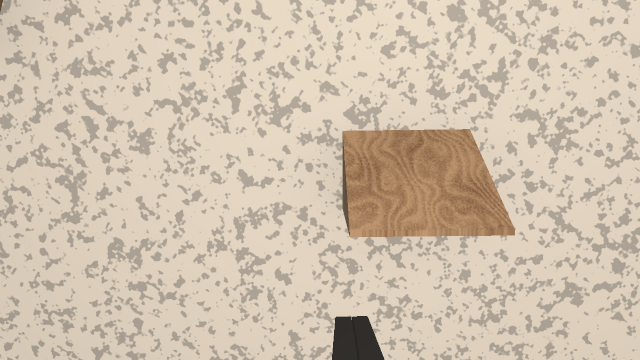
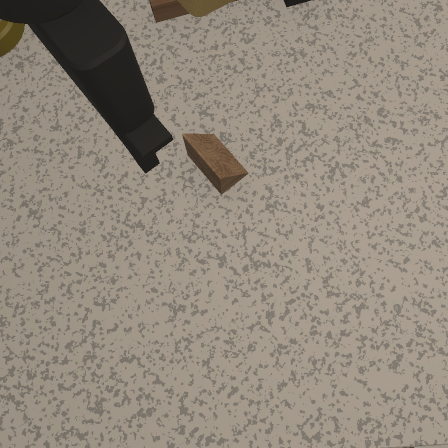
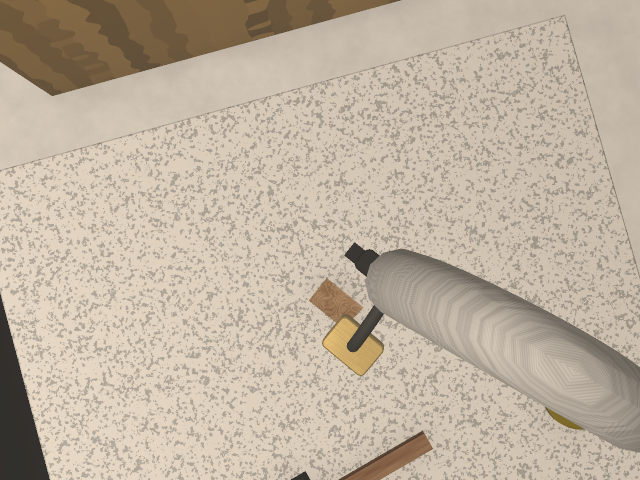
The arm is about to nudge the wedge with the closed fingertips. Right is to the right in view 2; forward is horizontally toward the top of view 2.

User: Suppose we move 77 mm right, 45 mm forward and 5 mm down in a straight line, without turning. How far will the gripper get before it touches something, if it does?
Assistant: About 34 mm
